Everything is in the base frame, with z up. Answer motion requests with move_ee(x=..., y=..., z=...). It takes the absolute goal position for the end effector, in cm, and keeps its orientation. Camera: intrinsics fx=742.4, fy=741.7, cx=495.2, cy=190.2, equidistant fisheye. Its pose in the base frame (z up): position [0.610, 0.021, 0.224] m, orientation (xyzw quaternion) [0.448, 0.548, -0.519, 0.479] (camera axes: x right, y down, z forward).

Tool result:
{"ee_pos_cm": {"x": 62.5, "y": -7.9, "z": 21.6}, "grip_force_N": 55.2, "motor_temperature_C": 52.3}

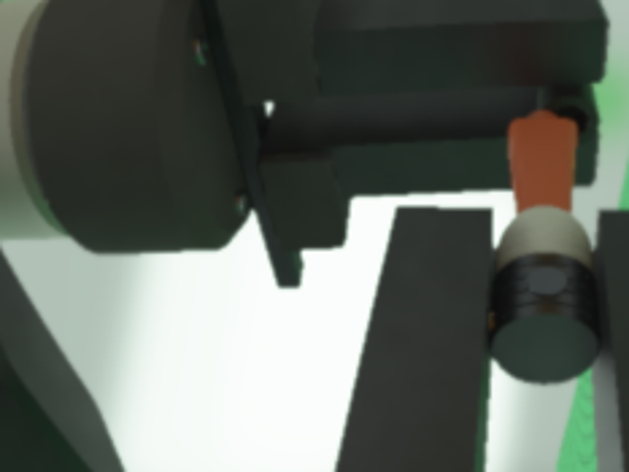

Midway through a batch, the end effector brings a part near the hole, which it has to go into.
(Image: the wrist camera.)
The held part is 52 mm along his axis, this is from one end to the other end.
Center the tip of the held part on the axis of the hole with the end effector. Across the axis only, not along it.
move_ee(x=62.4, y=-7.9, z=21.1)
